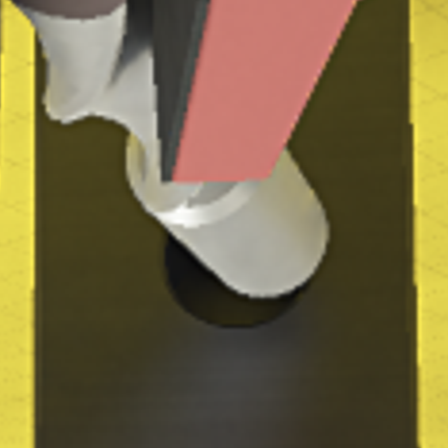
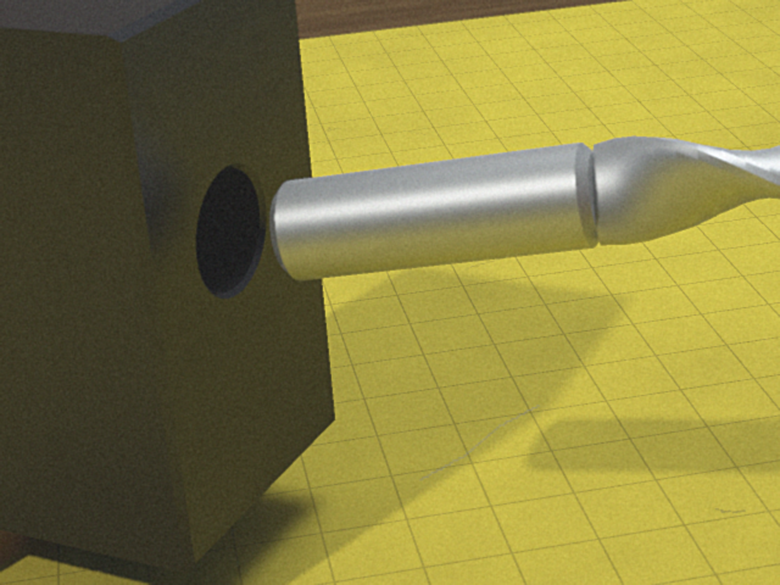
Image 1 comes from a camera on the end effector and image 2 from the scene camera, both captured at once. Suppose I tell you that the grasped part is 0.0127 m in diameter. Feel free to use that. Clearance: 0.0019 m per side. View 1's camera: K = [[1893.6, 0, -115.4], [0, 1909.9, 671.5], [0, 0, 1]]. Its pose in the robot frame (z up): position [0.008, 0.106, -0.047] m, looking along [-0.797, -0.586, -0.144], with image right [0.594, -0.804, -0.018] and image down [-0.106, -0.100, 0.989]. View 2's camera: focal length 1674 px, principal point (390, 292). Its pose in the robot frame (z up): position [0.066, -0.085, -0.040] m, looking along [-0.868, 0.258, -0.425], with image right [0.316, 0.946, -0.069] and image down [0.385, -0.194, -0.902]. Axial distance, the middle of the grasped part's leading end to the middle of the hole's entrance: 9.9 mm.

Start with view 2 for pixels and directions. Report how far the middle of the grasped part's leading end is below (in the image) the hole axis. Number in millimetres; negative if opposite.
-0.8

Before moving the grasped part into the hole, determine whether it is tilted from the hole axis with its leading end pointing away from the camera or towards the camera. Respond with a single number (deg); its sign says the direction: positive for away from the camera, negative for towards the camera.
-6

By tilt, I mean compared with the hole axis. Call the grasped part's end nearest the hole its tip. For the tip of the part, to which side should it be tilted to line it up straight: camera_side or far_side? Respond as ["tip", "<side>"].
["tip", "far_side"]

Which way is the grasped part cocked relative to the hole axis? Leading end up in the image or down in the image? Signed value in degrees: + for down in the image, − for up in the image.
13

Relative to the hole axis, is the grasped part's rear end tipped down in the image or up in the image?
Up

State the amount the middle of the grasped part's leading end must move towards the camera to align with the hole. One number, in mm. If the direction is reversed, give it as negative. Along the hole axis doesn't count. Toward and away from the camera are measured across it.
-3.7

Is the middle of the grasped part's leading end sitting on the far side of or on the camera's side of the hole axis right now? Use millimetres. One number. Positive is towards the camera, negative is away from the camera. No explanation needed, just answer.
3.7
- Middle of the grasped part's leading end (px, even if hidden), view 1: (268, 238)
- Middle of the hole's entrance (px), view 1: (238, 251)
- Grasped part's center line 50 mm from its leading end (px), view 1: (170, 120)
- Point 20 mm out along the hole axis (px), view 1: (242, 180)
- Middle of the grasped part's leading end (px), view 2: (285, 232)
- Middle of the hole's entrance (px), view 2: (232, 231)
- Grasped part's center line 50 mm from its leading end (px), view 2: (680, 184)
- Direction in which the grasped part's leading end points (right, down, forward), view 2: [-0.94, 0.10, 0.32]
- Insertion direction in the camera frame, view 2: [-0.90, -0.13, 0.42]
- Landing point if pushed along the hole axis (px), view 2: (218, 223)
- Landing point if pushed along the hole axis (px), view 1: (265, 270)

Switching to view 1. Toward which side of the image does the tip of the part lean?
Right

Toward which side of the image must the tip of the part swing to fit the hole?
Left

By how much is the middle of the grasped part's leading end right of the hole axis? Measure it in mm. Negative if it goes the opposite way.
3.1

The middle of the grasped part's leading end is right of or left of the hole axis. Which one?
Right

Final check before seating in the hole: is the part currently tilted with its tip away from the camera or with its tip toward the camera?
It is tilted with its tip 10° away from the camera.

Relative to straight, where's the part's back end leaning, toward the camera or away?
It's leaning toward the camera.
